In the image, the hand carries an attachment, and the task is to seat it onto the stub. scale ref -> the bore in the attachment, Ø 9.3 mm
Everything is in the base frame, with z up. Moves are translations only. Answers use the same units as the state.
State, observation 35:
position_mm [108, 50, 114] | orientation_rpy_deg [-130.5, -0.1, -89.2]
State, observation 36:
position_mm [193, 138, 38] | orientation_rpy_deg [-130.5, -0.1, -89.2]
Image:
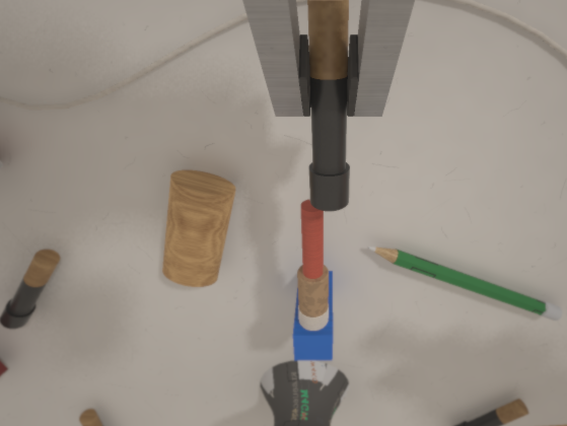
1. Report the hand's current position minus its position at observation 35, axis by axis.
[85, 88, -76]
